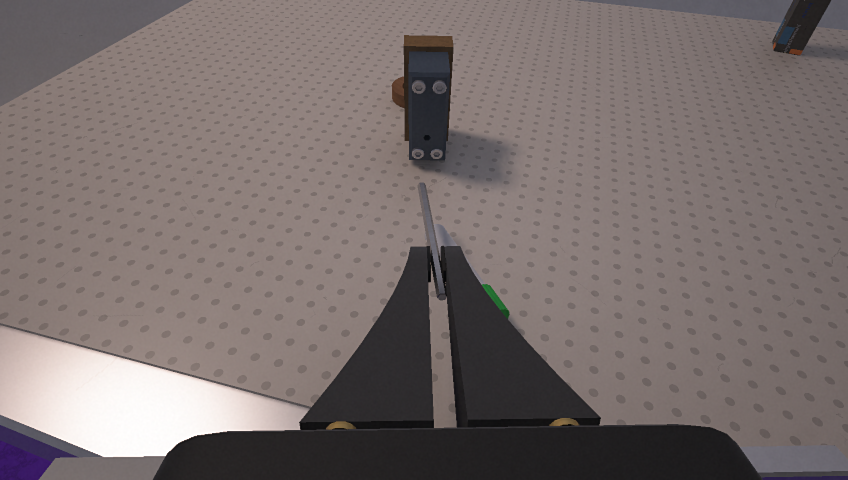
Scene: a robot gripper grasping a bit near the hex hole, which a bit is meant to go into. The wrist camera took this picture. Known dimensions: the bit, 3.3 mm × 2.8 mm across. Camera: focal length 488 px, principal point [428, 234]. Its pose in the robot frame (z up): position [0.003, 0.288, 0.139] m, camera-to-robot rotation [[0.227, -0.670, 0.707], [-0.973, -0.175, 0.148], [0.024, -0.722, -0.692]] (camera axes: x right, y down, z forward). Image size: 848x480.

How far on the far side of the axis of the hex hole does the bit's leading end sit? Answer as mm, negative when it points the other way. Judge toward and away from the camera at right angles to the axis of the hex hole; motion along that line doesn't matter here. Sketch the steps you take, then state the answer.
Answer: Tip at [421, 185], hex hole at [427, 137]
Gap along the axis ≈ 42.6 mm
Pushed straight in, it lands at [420, 126]
Its miss has a component of 11.1 px to the near side
Scale that way ≈ 1.9 px/mm
Offset = 11.1 / 1.9 = 5.8 mm
=> -5.8
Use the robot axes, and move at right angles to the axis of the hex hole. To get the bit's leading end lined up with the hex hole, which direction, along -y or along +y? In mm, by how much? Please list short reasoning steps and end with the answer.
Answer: Move right ≈ 2.7 mm, along [0.24, -0.97, 0.04]
Move to the far side ≈ 5.8 mm, along [0.01, -0.03, -1.00]
y: 2.7 × -0.97 + 5.8 × -0.03 = -2.8 mm
=> -y, 2.8 mm
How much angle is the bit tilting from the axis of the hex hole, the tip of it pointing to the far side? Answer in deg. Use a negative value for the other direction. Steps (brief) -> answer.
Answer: Tip at [421, 185]
50 mm back along its center line: [437, 273]
If it were straight, that would be at [422, 283]
The difference has a component of 8.8 px to the near side
At about 2.11 px/mm, that's 8.8 / 2.11 = 4.2 mm
Its tail end leans asin(4.2 / 50) = 5° that way, so its tip points to the far side
=> 5
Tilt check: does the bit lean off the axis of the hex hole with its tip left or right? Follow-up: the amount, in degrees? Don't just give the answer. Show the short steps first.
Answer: Tip at [421, 185]
50 mm back along its center line: [437, 273]
If it were straight, that would be at [422, 283]
The difference has a component of 15.4 px right
At about 3.2 px/mm, that's 15.4 / 3.2 = 4.8 mm
Its tail end leans asin(4.8 / 50) = 6° that way, so its tip points left
=> left, 6 degrees
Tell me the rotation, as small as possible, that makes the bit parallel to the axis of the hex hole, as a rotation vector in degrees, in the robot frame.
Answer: [1, -5, -5]
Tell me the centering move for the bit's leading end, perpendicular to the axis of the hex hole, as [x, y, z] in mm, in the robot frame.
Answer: [0.7, -2.8, -5.7]
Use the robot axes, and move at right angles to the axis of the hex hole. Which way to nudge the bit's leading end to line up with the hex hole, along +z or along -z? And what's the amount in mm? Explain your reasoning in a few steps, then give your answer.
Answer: Move right ≈ 2.7 mm, along [0.24, -0.97, 0.04]
Move to the far side ≈ 5.8 mm, along [0.01, -0.03, -1.00]
z: 2.7 × 0.04 + 5.8 × -1.0 = -5.7 mm
=> -z, 5.7 mm
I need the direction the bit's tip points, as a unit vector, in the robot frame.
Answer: [0.94, 0.33, -0.09]
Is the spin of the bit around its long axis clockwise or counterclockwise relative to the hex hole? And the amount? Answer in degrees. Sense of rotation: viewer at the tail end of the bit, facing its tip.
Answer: Unclear from this view: somewhere between 19 degrees clockwise and 19 degrees counterclockwise. I'd look again from closer, or from another side.
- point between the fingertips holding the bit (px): [435, 251]
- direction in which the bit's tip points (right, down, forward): [-0.11, -0.62, 0.77]
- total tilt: 7 degrees
